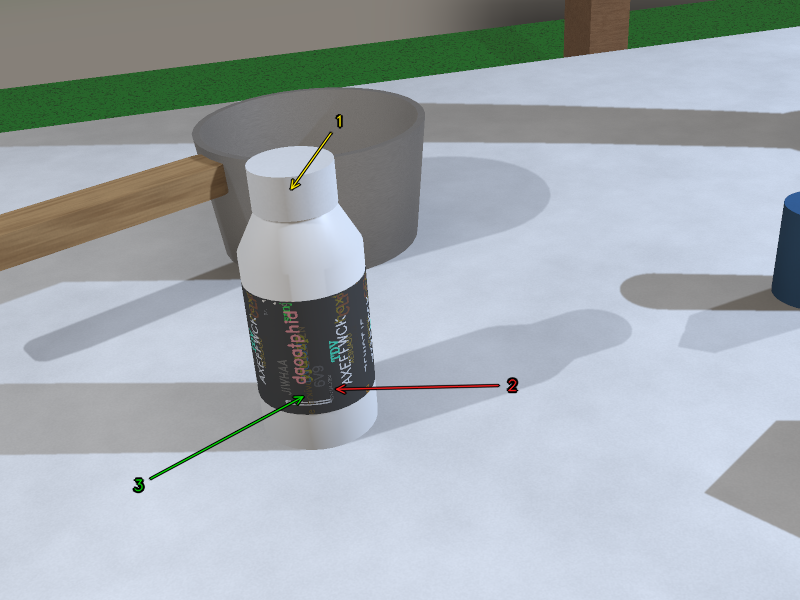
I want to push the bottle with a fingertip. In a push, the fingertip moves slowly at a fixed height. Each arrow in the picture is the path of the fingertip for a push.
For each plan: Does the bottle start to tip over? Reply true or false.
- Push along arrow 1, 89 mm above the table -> true
